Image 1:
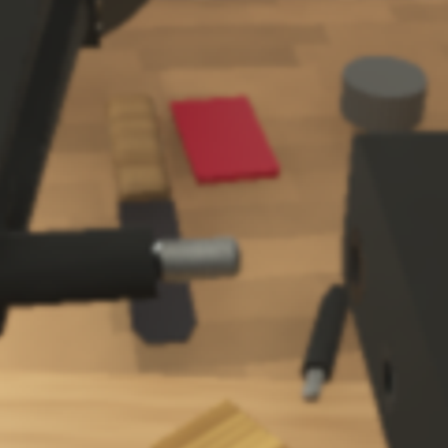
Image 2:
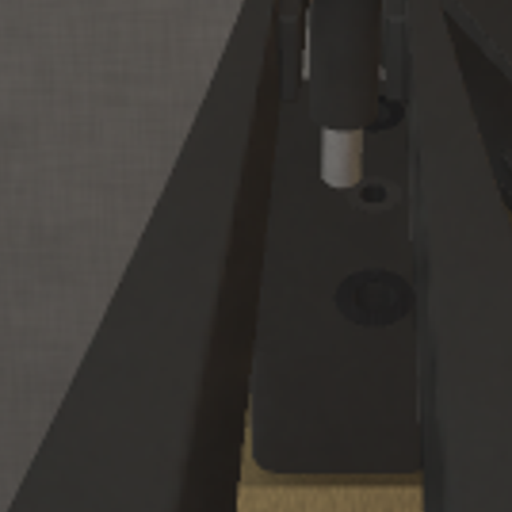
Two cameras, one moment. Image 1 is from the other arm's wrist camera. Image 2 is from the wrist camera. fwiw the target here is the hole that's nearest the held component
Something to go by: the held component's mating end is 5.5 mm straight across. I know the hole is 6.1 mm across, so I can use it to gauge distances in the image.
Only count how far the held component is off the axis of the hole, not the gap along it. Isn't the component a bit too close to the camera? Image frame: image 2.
No
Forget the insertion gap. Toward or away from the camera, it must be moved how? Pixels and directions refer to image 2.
Toward the camera
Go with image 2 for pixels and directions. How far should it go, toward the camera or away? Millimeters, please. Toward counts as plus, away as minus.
+2.8 mm
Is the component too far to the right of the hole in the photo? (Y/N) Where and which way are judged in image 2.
N
